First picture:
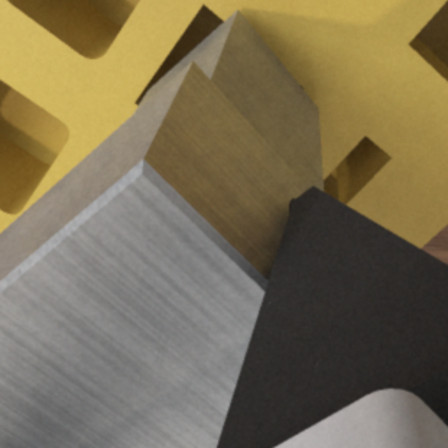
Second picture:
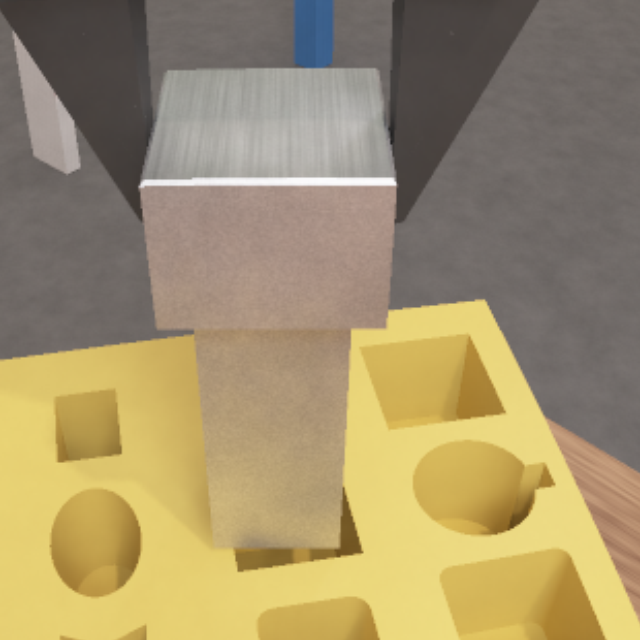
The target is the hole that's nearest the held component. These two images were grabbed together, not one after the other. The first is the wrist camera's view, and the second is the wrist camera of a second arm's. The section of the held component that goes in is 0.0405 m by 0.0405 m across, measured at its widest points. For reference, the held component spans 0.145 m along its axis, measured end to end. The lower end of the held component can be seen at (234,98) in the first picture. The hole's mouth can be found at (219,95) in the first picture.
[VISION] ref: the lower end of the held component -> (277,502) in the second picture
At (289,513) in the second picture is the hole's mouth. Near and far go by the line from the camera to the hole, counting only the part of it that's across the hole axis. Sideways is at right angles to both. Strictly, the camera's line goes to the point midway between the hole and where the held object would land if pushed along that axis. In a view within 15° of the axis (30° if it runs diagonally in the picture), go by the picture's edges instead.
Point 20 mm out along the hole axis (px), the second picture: (289,474)
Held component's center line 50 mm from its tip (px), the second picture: (275,396)
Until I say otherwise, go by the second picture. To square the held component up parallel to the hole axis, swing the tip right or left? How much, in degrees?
0°
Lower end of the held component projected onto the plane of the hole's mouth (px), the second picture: (277,505)
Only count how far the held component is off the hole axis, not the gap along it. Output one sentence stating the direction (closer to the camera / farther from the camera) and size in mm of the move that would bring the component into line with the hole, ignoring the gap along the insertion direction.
Move it 4 mm closer to the camera.
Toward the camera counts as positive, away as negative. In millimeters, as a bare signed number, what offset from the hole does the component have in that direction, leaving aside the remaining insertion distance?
-4
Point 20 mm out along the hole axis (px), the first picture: (212,116)
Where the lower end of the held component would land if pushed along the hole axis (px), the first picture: (235,96)
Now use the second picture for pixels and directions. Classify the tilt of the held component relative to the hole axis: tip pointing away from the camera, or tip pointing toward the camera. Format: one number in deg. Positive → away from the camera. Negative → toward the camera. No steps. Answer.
0
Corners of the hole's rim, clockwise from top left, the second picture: (219,476), (336,460), (363,553), (237,572)
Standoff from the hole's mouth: 2 mm
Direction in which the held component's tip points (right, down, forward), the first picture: [-0.02, -0.57, 0.82]
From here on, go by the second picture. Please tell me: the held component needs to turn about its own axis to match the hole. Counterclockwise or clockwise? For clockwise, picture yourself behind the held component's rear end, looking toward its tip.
Counterclockwise
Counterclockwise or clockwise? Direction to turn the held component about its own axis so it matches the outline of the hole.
Counterclockwise
